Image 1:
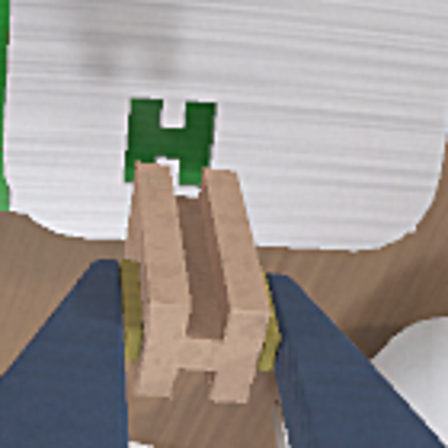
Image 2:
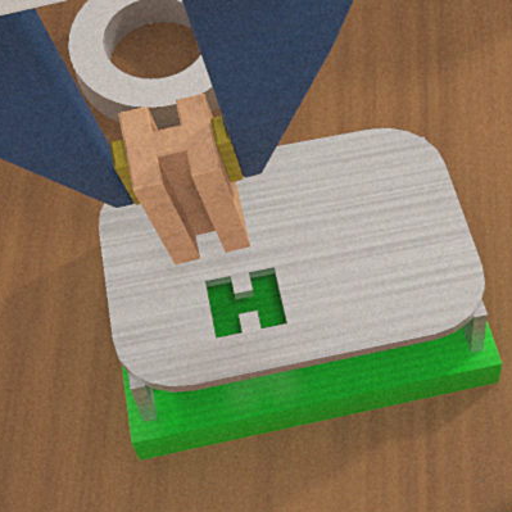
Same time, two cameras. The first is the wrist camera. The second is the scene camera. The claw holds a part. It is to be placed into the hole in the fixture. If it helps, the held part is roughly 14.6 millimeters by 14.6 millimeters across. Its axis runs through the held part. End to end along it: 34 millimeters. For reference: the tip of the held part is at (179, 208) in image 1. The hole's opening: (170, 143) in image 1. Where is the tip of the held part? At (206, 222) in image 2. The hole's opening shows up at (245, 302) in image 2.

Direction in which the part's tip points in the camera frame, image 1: [0.08, -0.62, 0.78]
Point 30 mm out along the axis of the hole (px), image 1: (209, 194)
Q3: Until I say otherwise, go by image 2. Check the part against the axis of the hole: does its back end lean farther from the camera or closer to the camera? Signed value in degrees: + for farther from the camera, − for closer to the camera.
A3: -15
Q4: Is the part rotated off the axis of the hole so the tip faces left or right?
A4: Right
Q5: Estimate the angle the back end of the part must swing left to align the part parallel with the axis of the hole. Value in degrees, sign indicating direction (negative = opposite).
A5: -5
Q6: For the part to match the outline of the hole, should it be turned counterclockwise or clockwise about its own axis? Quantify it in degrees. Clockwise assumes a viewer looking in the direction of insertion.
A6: 0°
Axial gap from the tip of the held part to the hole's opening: 31 mm
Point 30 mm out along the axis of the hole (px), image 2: (228, 213)
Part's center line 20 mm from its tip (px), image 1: (191, 289)
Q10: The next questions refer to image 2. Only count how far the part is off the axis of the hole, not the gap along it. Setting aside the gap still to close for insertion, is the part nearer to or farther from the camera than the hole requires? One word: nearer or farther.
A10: nearer
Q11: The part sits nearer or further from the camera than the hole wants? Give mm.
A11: Nearer, 2 mm.
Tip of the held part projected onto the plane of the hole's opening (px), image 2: (226, 313)
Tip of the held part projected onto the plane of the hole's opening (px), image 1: (143, 153)
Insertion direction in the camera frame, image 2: [0.01, 0.57, 0.82]
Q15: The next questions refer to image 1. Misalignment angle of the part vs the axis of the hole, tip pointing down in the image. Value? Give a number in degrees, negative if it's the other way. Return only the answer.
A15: -15
